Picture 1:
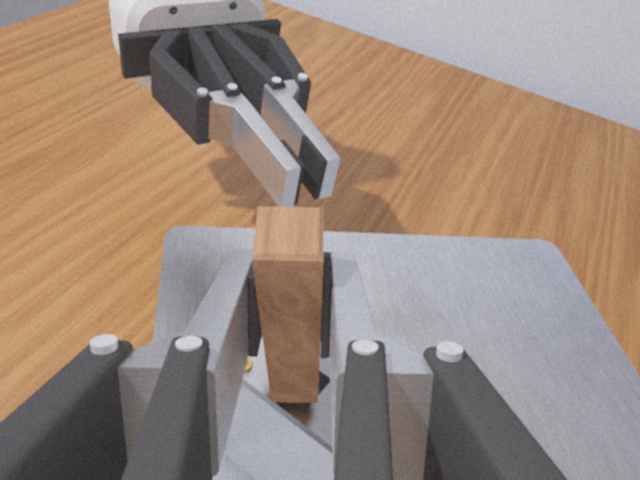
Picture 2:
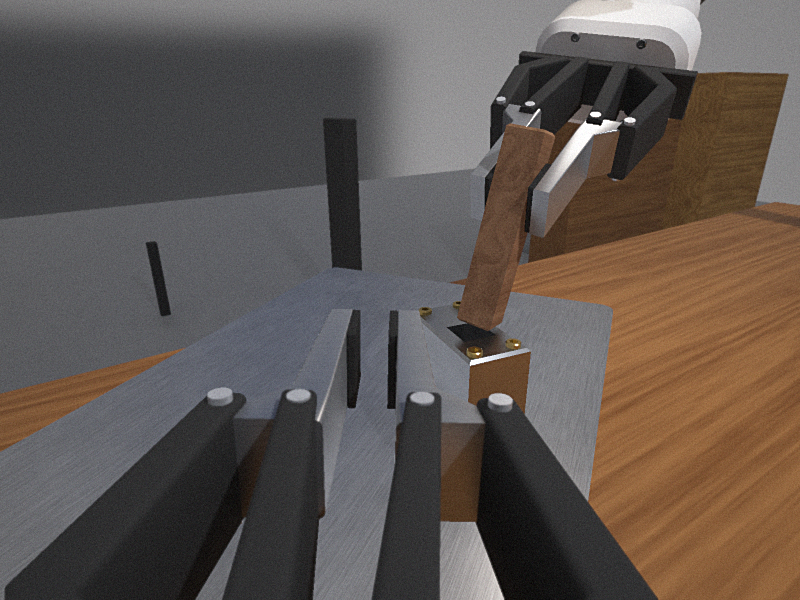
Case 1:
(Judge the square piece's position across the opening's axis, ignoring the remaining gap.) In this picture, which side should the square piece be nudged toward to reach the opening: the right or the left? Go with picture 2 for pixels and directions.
It should be nudged toward the left.
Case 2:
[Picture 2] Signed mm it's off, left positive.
-4 mm
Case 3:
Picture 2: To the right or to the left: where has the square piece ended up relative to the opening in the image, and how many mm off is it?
To the right, 4 mm
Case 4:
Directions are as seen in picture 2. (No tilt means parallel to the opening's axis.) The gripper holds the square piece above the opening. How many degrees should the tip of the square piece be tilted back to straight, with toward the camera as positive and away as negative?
-6°
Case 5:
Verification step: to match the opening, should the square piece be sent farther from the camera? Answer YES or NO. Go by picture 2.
NO
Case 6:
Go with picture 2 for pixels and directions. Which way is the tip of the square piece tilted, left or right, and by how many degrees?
Left, 11 degrees
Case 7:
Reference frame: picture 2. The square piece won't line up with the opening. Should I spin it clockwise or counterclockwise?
Spin it 36° clockwise.
